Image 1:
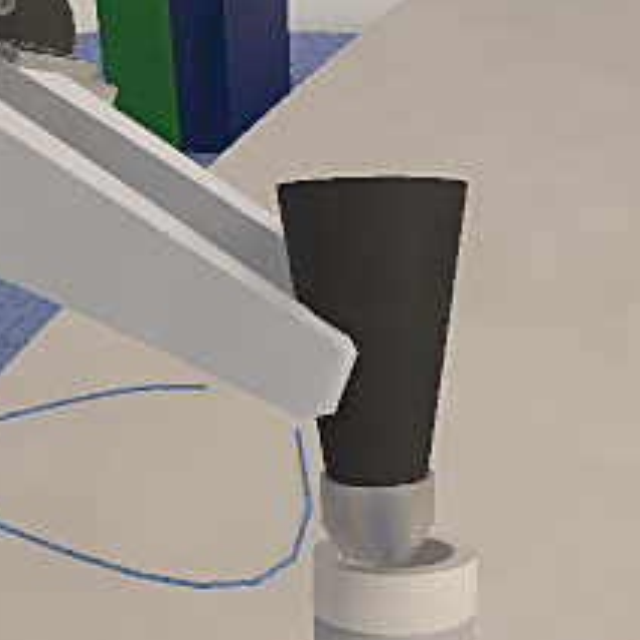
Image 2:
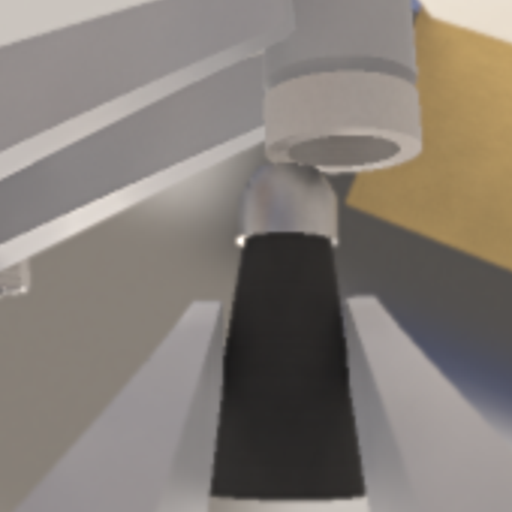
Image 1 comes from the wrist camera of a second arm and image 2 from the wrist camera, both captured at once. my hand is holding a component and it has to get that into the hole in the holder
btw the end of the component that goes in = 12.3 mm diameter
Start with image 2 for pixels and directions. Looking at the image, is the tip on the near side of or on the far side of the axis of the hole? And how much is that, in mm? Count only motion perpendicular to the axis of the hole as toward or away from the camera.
1.8 mm to the far side

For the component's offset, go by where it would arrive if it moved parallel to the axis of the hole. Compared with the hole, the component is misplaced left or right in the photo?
Left

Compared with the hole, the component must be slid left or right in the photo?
Right

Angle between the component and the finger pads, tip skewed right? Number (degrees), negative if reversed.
2.0

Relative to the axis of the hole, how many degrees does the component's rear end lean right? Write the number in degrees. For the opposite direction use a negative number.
-2.0

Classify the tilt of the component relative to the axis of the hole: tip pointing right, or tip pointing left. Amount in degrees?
2.0° right

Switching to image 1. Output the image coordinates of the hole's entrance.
(394, 550)

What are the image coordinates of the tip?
(378, 552)

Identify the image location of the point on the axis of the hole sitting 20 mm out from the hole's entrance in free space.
(396, 380)

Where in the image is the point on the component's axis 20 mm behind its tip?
(375, 371)

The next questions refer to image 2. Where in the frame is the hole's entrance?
(343, 151)

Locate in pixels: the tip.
(288, 171)

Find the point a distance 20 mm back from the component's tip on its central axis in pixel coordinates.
(286, 331)

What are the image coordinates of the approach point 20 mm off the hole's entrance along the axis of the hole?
(349, 313)

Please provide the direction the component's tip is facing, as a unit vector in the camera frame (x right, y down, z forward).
[0.02, -0.97, 0.25]

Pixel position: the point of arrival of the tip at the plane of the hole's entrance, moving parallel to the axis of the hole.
(287, 157)

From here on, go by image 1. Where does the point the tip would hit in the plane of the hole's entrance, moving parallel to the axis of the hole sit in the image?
(378, 567)

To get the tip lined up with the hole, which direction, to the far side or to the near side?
Far side

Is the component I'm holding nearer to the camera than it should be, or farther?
It's nearer than it should be.
